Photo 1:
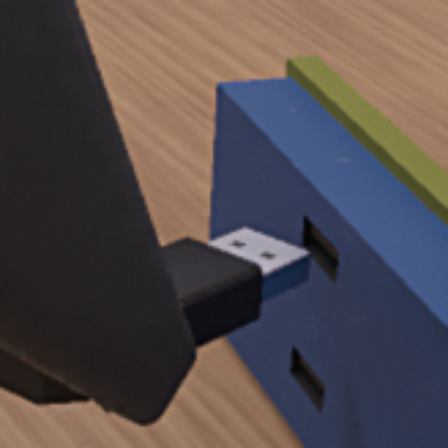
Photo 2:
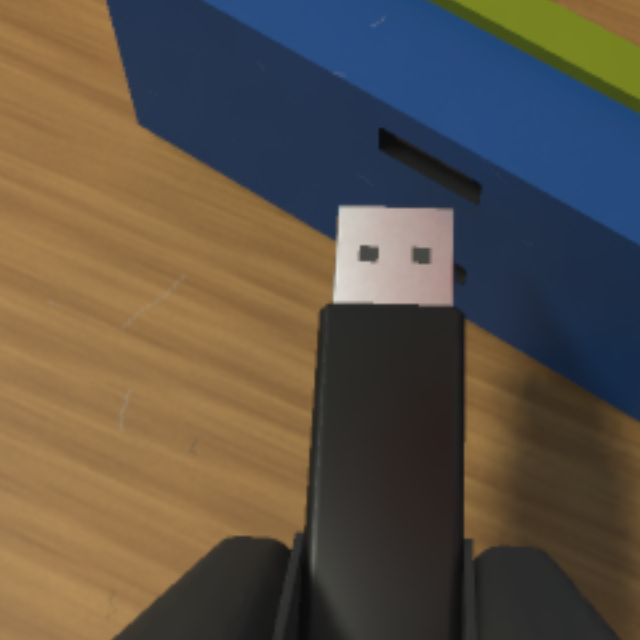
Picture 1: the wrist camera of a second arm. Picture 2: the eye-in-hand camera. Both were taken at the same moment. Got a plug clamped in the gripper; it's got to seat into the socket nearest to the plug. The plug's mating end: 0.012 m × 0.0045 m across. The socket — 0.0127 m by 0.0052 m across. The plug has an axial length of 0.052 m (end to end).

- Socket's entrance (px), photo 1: (319, 249)
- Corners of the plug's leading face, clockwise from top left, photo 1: (244, 227), (312, 252), (309, 281), (242, 256)
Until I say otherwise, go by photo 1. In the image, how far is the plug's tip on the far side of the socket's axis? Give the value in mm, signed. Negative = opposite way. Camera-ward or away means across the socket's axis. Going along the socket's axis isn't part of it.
-0.3
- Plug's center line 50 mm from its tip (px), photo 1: (21, 365)
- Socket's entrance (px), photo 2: (429, 166)
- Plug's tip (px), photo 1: (276, 254)
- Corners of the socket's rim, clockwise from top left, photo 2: (379, 126), (482, 184), (478, 206), (378, 149)
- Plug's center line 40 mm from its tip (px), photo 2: (381, 605)
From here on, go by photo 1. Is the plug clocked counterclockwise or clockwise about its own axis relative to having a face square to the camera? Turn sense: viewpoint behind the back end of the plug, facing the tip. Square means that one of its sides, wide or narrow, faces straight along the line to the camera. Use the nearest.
Clockwise
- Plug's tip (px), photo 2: (396, 216)
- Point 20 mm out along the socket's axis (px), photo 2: (324, 314)
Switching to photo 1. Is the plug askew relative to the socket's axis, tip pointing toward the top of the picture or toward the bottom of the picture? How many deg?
Up, 10.9 degrees
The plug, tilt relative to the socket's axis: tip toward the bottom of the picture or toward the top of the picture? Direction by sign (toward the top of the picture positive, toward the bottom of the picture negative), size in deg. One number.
10.9
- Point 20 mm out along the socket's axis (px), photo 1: (188, 264)
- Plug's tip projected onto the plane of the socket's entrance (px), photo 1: (320, 249)
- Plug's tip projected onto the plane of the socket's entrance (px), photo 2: (431, 167)
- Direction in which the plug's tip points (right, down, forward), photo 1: [0.58, -0.37, 0.73]
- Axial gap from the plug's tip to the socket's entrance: 6.9 mm
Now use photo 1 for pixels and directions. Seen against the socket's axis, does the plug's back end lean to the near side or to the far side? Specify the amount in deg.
Near side, 28.4 degrees
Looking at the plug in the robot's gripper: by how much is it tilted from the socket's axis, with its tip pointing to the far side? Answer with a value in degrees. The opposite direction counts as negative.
28.4
